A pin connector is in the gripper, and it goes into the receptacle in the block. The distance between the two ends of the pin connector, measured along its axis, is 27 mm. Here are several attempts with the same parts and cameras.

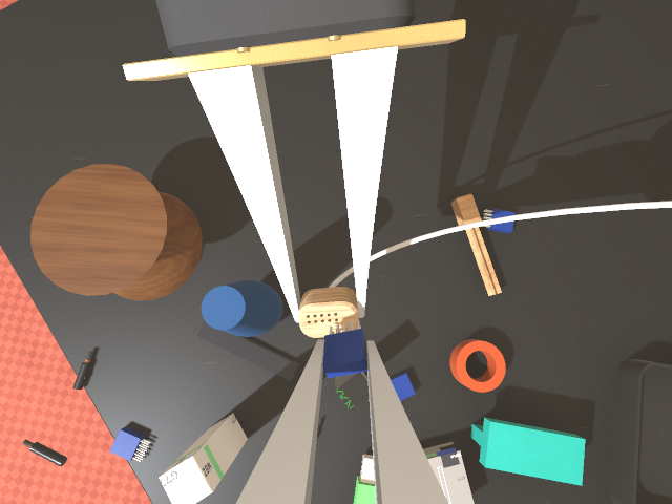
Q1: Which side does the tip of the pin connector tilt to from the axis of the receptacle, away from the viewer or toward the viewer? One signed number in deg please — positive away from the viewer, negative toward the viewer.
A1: -7
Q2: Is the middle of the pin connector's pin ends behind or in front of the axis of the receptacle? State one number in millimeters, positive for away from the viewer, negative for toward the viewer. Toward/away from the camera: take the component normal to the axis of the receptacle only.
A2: 2.1
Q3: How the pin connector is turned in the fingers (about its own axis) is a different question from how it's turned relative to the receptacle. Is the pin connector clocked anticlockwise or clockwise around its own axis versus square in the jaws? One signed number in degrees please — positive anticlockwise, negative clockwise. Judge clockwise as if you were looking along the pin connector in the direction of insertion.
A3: 15
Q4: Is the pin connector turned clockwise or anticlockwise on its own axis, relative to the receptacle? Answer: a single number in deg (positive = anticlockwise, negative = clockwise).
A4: 9
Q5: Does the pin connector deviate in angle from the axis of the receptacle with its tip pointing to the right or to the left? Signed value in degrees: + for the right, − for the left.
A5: -1
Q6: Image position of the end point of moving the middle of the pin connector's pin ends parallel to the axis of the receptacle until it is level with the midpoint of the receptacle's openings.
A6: [345, 323]
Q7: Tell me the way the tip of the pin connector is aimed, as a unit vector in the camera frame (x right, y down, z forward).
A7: [0.02, -0.52, 0.85]

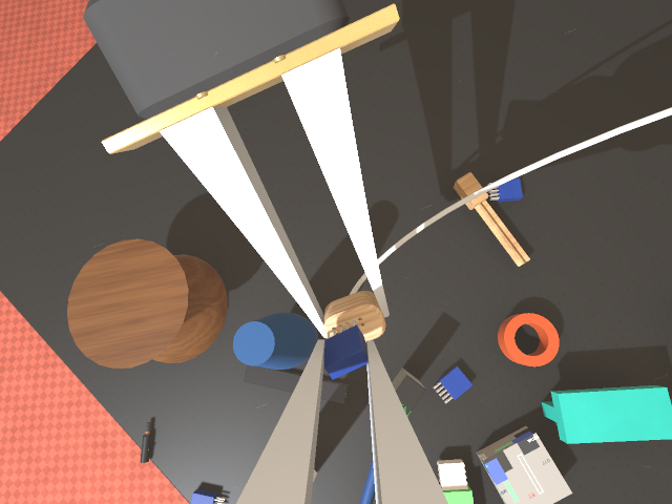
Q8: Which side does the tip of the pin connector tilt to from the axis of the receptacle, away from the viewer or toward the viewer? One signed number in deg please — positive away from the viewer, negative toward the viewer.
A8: -2
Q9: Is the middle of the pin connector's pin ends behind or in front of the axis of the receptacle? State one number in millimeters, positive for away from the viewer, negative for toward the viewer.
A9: 1.1
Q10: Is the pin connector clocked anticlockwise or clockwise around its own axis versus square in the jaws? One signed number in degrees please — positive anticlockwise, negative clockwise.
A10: 28
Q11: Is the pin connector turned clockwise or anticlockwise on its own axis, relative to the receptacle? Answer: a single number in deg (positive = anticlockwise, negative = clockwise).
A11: 6
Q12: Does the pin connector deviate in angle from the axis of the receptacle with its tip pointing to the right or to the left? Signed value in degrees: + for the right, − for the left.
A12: -3
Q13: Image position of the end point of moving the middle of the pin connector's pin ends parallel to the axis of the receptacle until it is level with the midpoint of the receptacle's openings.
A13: [342, 329]
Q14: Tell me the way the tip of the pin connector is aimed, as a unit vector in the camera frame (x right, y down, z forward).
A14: [-0.07, -0.39, 0.92]
